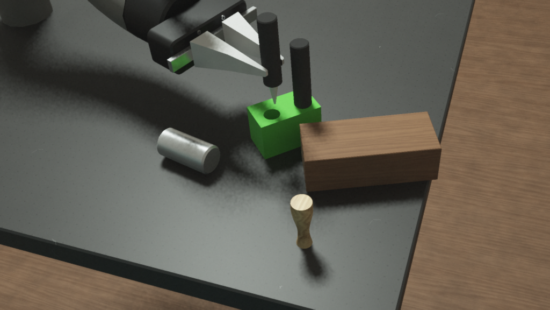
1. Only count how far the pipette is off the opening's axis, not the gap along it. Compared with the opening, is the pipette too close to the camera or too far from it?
Too far

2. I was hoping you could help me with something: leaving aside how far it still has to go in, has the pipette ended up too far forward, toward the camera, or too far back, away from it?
back

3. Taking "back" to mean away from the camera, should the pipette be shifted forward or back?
forward

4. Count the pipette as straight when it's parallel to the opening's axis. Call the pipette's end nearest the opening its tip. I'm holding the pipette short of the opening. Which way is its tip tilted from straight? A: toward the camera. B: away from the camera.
B

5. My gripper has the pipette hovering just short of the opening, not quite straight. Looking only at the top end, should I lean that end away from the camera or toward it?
Away from the camera.

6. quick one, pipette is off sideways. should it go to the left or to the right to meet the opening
to the left

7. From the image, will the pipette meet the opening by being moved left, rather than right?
Yes

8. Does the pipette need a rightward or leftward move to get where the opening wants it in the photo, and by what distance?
Leftward, 4 mm
